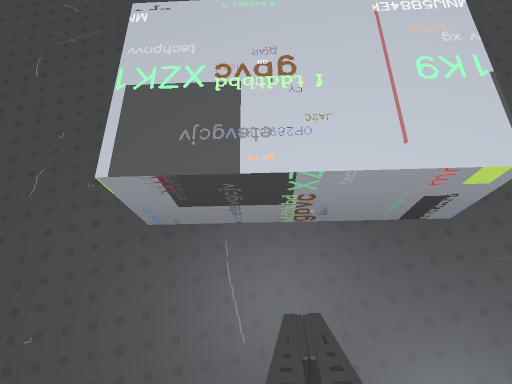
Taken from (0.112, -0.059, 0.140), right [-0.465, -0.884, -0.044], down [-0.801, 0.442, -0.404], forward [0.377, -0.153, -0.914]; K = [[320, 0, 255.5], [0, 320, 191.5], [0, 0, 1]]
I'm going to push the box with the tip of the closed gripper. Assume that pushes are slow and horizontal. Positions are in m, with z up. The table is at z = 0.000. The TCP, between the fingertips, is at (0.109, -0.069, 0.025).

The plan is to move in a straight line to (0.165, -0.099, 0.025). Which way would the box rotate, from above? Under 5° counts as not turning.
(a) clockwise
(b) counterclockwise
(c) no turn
c

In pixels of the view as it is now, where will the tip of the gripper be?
(295, 157)

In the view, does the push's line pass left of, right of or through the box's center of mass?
Through it

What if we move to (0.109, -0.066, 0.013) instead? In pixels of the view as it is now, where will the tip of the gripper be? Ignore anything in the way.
(293, 332)

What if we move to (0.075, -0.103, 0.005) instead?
(426, 372)
